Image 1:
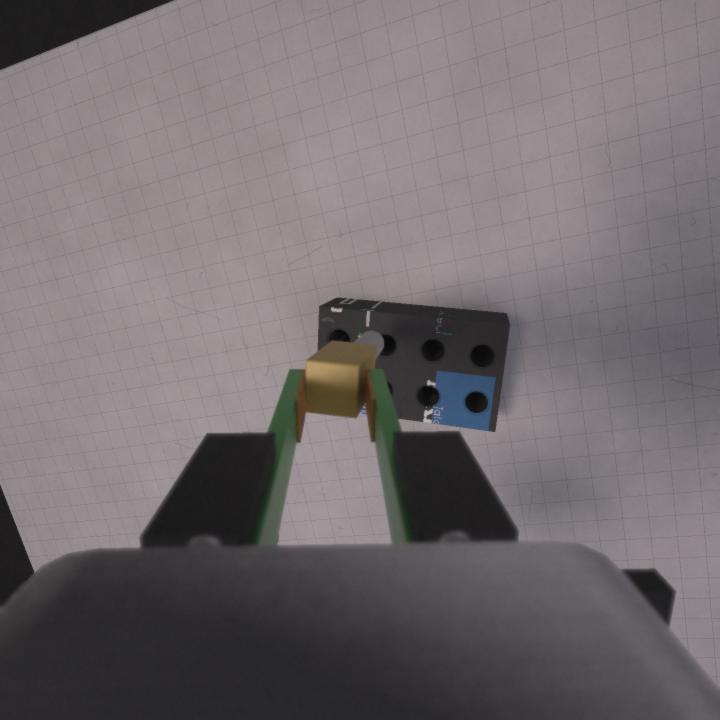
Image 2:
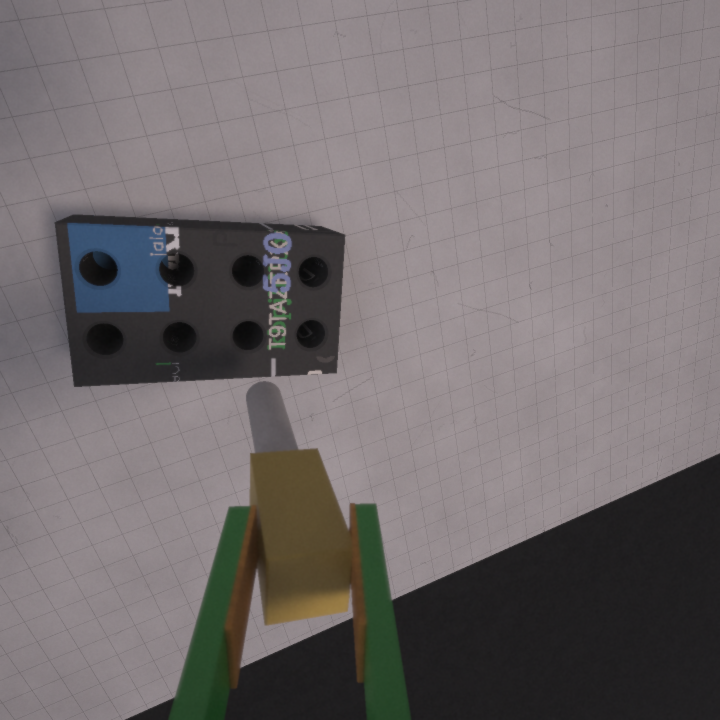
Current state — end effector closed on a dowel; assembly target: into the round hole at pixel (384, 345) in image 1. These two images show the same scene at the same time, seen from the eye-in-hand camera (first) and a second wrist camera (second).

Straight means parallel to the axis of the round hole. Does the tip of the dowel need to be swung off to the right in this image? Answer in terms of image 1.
Yes.
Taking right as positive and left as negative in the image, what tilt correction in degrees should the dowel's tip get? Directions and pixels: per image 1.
3°
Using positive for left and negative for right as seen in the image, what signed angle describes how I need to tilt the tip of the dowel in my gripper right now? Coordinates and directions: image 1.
-3°
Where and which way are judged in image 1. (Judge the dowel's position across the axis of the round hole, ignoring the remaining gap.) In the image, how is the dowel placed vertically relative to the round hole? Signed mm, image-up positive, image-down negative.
+11 mm
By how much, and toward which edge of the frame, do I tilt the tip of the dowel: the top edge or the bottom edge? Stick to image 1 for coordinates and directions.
3° toward the top edge
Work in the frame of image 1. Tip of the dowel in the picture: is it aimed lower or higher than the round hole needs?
lower
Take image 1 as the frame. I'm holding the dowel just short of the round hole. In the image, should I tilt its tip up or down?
Up
